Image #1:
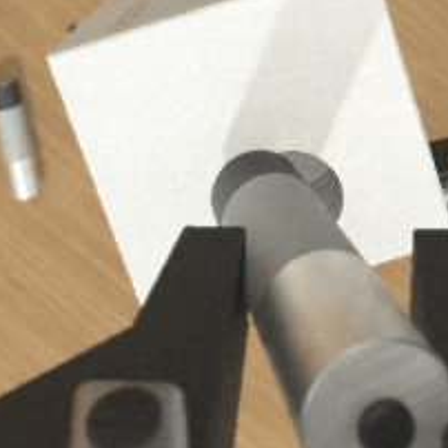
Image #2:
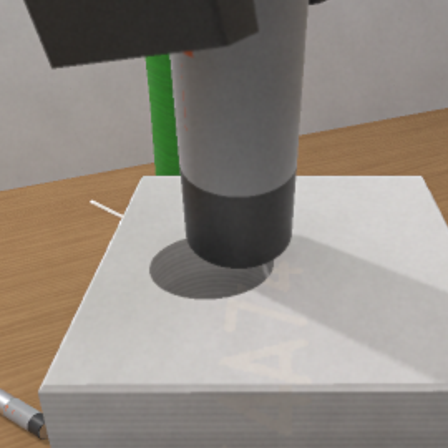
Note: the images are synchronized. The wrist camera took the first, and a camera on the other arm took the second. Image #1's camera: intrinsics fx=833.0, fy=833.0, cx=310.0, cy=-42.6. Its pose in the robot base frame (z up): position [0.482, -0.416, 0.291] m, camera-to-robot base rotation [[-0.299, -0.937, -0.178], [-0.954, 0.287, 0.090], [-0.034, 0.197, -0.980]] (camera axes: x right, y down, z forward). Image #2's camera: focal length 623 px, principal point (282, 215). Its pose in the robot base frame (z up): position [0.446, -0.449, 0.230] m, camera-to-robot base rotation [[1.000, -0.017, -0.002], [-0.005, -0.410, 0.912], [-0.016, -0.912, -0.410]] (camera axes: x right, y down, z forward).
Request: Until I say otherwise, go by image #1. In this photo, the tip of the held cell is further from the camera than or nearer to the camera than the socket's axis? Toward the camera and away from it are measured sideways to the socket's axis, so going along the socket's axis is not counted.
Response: nearer
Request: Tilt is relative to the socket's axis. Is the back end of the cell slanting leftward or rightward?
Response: It slants rightward.
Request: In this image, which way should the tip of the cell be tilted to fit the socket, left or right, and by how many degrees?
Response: Right, 13 degrees
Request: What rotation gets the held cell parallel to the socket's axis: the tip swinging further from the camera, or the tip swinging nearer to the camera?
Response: nearer
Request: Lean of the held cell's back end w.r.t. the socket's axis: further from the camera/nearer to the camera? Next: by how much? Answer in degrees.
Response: nearer, 8°
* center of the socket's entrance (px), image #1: (292, 199)
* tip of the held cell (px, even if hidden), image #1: (256, 194)
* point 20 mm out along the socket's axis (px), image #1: (290, 297)
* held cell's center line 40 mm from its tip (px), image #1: (363, 388)
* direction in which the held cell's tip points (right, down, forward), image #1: [-0.24, -0.05, 0.97]
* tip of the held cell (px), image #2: (239, 232)
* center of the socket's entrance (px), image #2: (212, 263)
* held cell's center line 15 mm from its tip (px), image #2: (238, 102)
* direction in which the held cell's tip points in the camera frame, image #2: [-0.04, 0.74, 0.67]
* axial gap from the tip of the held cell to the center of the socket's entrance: 1.4 mm
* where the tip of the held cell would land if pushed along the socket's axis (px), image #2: (239, 245)
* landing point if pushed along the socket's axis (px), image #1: (257, 189)
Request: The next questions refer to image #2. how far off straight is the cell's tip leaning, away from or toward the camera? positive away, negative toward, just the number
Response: +15°
